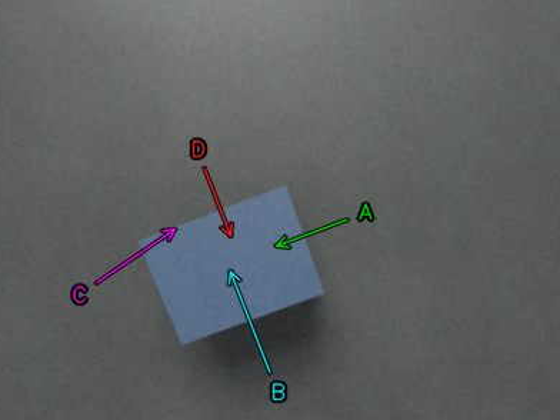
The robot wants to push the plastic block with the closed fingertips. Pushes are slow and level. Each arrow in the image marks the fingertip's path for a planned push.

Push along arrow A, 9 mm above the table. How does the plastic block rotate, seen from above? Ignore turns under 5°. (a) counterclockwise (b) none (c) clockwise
b
